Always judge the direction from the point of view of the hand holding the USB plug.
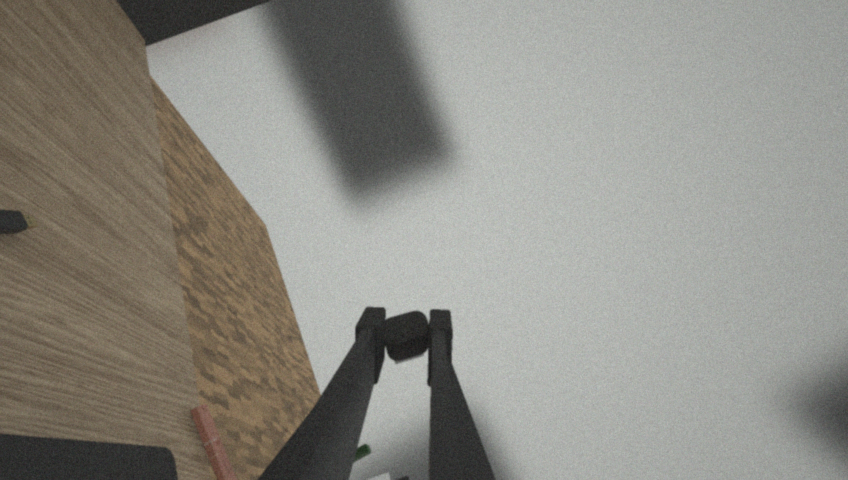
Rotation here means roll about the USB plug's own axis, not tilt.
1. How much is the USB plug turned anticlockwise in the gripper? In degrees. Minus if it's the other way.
19
